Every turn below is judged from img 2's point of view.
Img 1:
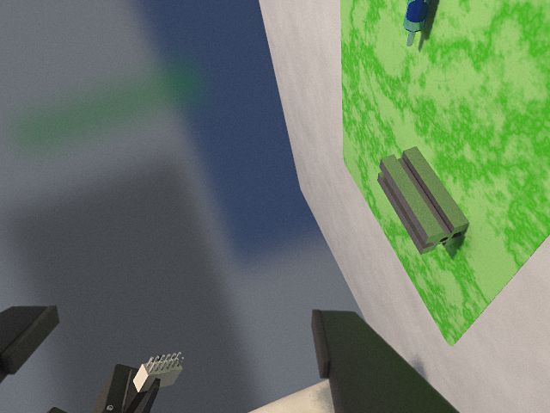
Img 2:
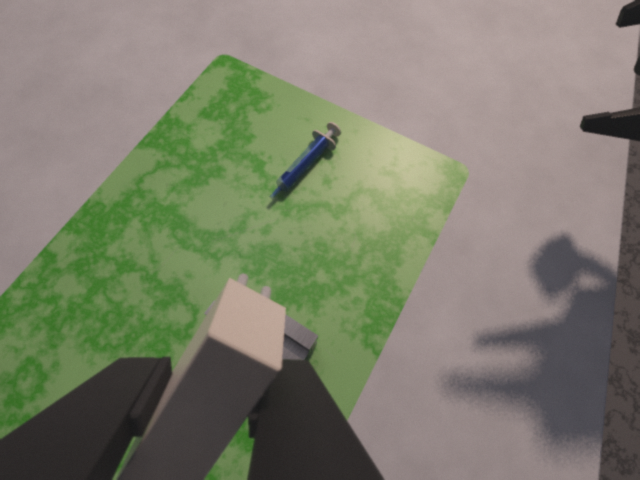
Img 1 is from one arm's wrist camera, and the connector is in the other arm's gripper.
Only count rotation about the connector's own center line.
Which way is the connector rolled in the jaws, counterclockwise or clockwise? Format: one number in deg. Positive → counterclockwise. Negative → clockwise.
-31

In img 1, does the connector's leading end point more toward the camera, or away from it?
toward
